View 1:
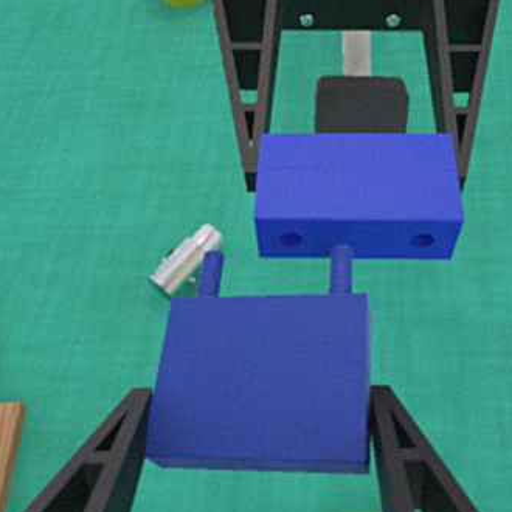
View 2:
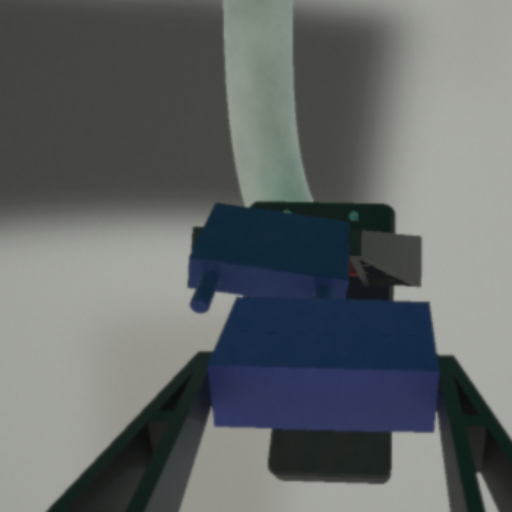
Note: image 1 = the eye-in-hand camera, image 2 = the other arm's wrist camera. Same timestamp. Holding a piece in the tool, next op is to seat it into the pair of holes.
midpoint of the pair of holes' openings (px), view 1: (356, 240)
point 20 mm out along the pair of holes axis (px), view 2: (338, 287)
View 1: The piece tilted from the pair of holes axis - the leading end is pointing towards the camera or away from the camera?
towards
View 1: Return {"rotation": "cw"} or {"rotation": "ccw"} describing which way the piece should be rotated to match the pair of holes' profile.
{"rotation": "cw"}
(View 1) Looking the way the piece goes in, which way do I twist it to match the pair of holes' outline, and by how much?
Clockwise, 9°
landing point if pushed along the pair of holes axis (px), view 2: (258, 320)
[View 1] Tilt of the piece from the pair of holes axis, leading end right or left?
right
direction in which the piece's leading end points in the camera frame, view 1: [0.07, -0.85, 0.52]
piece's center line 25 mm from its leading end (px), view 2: (272, 266)
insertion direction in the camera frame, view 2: [-0.02, 0.40, -0.92]
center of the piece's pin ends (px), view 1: (276, 251)
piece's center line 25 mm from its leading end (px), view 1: (267, 344)
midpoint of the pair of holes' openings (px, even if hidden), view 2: (333, 326)
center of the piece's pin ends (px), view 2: (260, 314)
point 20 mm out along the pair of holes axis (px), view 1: (358, 310)
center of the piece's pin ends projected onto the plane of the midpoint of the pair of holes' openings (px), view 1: (277, 242)
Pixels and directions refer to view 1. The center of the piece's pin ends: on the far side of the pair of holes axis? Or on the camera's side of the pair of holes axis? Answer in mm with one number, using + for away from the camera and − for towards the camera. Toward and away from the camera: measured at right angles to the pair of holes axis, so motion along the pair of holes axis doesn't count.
1.3
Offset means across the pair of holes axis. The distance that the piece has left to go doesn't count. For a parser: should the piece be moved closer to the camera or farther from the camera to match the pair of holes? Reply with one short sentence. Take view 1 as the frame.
It should be moved closer to the camera.
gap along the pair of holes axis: 2.7 mm
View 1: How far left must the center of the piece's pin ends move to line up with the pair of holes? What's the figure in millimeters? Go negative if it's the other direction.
-19.8
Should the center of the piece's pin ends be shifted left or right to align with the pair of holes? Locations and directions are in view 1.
right
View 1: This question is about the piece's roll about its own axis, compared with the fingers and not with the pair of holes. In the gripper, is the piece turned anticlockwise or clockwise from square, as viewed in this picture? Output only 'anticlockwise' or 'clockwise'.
anticlockwise
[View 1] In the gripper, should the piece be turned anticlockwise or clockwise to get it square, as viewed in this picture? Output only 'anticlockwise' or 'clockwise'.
clockwise
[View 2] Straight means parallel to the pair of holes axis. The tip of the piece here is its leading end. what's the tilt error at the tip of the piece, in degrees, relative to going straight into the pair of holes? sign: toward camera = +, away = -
-3°
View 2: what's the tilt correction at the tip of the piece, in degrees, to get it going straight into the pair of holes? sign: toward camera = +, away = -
+3°
